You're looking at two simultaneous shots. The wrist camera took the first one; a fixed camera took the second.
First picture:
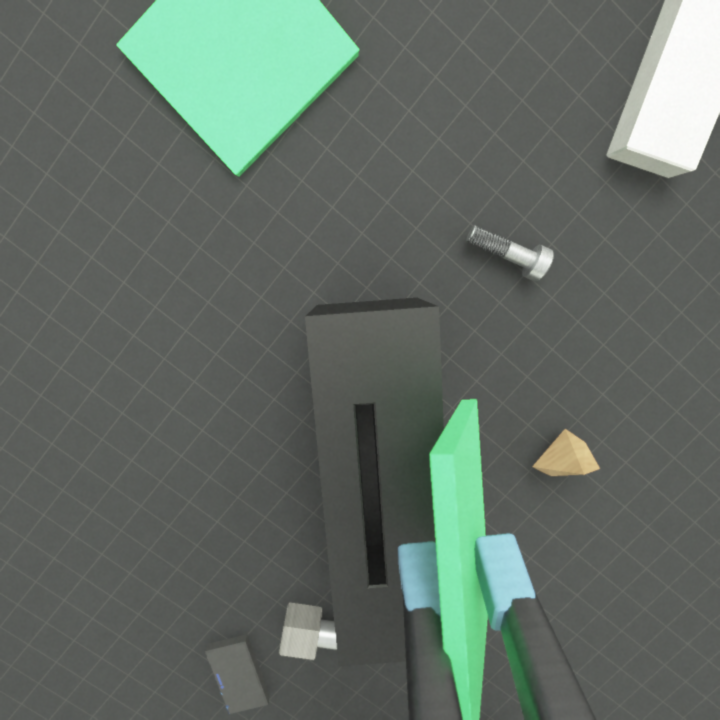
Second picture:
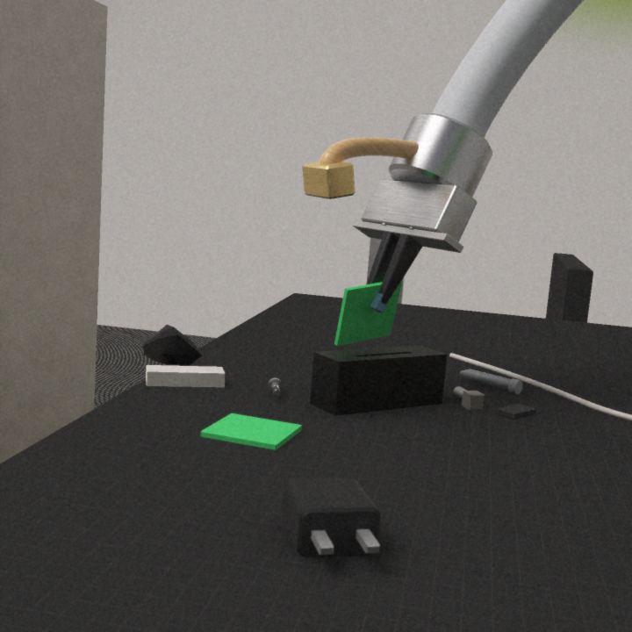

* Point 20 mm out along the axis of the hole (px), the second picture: (386, 329)
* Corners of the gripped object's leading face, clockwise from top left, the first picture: (462, 399), (476, 399), (489, 595), (475, 594)
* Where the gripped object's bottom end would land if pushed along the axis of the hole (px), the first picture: (470, 488)
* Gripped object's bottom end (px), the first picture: (475, 498)
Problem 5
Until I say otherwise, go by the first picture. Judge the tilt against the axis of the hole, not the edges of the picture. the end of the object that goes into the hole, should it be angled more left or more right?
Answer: left
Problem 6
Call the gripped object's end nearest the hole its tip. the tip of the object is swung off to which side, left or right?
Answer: right
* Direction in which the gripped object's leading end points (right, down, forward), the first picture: [0.31, -0.09, 0.95]
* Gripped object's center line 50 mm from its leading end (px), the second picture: (373, 285)
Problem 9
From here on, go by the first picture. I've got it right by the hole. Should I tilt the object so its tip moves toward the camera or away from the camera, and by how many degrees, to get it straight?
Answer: Tip toward the camera, 11°
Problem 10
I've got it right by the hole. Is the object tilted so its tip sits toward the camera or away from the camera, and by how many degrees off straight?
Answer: Tip away from the camera, 11°
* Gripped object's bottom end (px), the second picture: (362, 339)
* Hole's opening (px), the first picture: (371, 499)
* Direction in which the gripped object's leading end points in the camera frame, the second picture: [-0.15, 0.86, 0.48]
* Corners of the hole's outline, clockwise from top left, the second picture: (353, 355), (409, 351), (413, 352), (357, 356)
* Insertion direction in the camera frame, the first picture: [-0.02, -0.19, 0.98]
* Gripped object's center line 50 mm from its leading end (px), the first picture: (453, 612)
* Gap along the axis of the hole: 6.1 mm
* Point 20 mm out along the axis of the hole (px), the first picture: (374, 540)
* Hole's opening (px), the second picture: (384, 354)
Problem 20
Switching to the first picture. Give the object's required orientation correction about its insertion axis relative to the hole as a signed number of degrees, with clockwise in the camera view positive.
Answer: 2°
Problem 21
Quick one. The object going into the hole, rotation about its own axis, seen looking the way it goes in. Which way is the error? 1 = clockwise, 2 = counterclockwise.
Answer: 2
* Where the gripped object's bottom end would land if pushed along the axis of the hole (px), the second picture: (362, 346)
